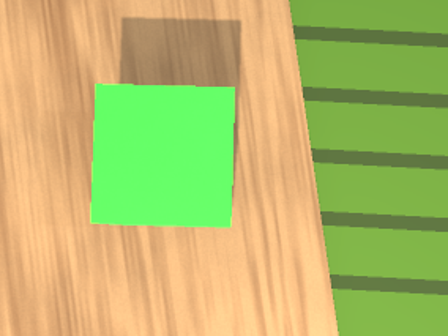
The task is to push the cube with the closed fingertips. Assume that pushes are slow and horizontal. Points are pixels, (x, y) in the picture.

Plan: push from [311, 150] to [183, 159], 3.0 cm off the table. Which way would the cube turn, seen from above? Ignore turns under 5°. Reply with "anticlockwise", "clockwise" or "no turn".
no turn
